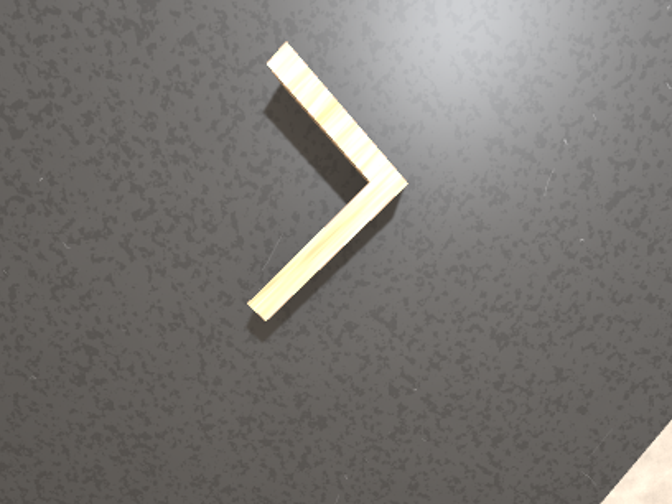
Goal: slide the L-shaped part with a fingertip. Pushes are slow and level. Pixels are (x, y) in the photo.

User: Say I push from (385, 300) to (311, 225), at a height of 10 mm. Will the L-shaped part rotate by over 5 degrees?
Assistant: Yes
